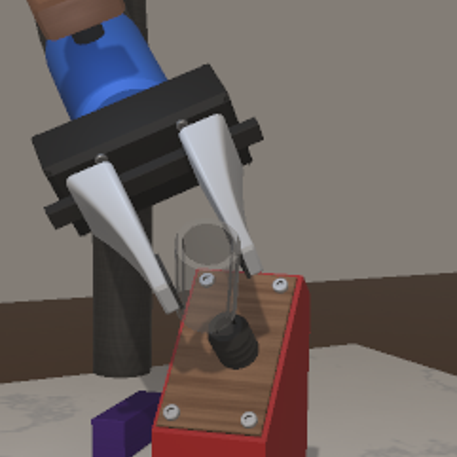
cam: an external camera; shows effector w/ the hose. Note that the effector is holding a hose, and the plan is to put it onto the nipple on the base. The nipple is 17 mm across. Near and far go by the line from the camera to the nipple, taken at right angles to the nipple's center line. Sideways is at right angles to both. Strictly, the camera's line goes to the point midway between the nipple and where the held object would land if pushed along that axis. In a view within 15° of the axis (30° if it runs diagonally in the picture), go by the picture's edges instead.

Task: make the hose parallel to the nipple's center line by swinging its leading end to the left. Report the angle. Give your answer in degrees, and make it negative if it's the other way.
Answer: -16
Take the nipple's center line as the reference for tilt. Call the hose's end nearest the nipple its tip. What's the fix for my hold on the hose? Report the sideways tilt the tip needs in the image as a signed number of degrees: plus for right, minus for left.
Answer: 16°
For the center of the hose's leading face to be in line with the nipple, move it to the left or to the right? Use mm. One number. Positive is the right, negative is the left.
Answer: 3
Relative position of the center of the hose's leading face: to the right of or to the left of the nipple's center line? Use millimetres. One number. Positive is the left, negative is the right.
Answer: 3
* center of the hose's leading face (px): [206, 307]
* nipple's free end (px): [225, 326]
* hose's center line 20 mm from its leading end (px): [207, 277]
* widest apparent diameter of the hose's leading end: 60 px
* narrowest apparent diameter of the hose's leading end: 50 px
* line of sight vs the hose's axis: 33°
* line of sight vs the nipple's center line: 33°
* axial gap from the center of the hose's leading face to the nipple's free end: 15 mm
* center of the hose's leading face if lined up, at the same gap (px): [215, 307]
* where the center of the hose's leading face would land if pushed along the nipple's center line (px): [217, 327]
